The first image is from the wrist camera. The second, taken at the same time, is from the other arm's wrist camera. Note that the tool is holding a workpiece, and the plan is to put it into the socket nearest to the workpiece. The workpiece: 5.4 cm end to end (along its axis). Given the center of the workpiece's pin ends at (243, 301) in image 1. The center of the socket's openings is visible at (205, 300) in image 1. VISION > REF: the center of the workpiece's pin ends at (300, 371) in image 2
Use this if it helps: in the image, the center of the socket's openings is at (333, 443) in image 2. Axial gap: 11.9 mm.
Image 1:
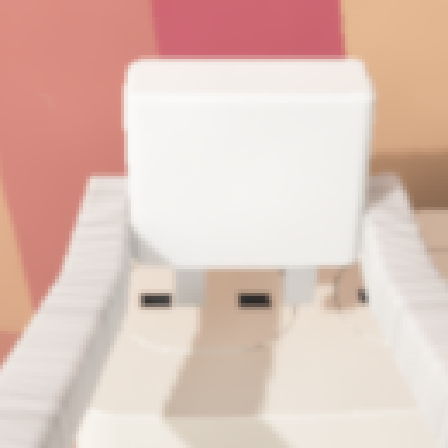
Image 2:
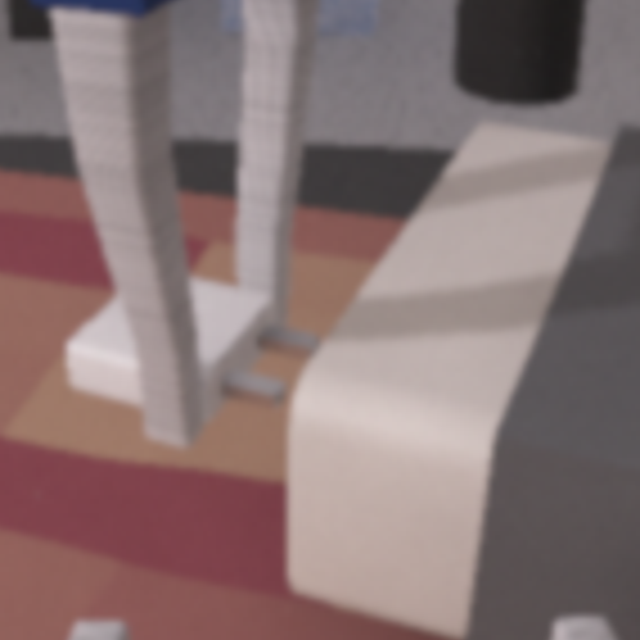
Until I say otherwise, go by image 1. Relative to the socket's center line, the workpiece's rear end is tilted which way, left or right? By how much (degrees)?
0 deg
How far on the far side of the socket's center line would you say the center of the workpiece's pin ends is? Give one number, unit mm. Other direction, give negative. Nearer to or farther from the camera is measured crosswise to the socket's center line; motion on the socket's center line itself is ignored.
-12.7
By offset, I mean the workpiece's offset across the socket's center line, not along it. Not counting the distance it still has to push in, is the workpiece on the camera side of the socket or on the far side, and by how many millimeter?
On the camera side, 12.7 mm.
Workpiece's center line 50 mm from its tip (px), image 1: (249, 98)
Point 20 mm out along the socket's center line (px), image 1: (205, 233)
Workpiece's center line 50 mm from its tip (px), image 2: (123, 328)
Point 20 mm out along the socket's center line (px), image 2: (258, 424)
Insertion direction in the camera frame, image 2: [0.92, 0.20, -0.33]
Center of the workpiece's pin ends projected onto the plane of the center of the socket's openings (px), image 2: (345, 382)
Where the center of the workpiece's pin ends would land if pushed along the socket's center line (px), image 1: (242, 341)
